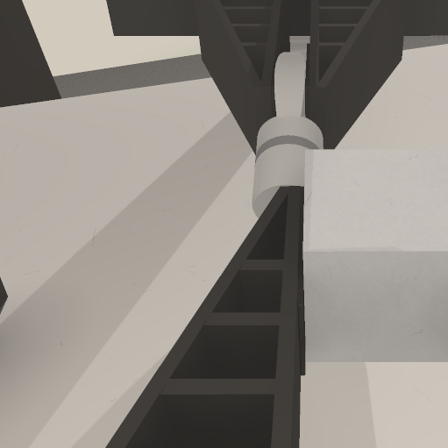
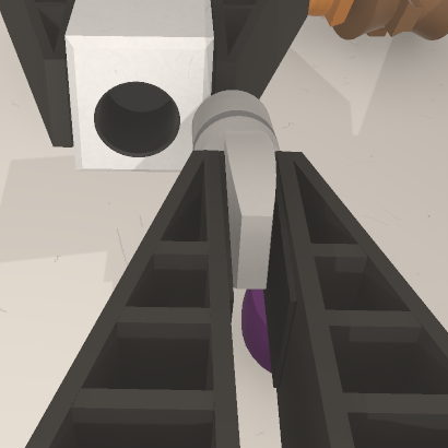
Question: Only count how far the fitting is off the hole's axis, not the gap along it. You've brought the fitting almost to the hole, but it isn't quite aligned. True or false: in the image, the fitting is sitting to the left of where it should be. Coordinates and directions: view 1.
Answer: True

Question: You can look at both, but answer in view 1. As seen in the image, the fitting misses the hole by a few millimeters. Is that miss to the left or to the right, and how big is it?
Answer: To the left, 16.5 mm

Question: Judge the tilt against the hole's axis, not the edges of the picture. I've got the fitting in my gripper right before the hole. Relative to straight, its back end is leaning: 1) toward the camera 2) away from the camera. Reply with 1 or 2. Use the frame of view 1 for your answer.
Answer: 1

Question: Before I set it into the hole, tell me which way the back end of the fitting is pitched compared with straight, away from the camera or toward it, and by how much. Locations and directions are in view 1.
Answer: Toward the camera by 8°
